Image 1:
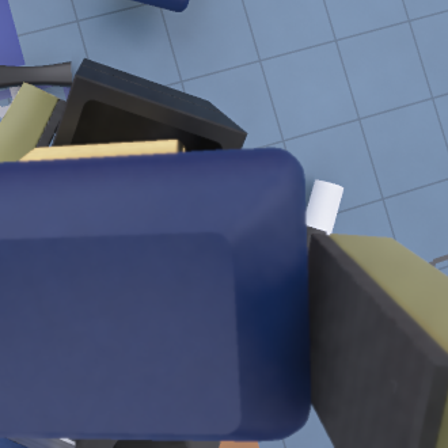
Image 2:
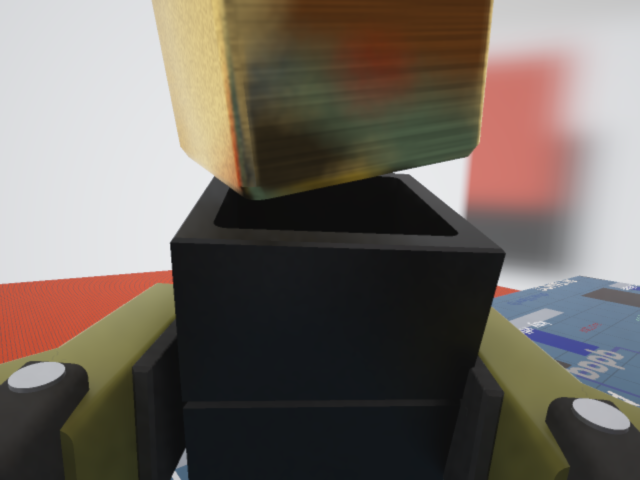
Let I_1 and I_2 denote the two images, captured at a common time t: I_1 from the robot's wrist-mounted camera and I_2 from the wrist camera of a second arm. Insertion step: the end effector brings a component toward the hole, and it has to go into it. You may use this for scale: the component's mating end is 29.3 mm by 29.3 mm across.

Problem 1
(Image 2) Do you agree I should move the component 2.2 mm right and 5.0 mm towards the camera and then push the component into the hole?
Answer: No. That move goes the wrong way. Swing the component's tail end 7° right, pivoting on its leading end. Twist it 24° clockwise, as seen from its tail end. Move the component 2.2 mm right and 5.0 mm away from the camera. Then guide it straight in.
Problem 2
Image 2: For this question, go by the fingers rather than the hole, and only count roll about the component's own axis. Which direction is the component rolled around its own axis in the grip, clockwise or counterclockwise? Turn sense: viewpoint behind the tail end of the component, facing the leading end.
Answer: Counterclockwise
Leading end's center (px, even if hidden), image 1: [111, 216]
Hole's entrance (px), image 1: [131, 188]
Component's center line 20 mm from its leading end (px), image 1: [97, 258]
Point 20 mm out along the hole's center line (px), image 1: [137, 225]
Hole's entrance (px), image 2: [328, 195]
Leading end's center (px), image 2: [315, 155]
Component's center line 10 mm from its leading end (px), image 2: [310, 72]
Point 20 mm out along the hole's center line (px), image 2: [340, 48]
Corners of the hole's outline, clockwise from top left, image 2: [238, 168], [397, 177], [463, 236], [210, 227]
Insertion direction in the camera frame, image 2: [-0.07, 0.92, 0.38]
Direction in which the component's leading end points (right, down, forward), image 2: [0.06, 0.92, 0.40]
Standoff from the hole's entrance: 6.8 mm
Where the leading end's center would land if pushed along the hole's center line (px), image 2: [312, 204]
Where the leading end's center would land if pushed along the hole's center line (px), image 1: [111, 204]
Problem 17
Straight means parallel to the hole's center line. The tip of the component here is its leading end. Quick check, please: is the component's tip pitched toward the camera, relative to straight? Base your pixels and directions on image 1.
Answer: No
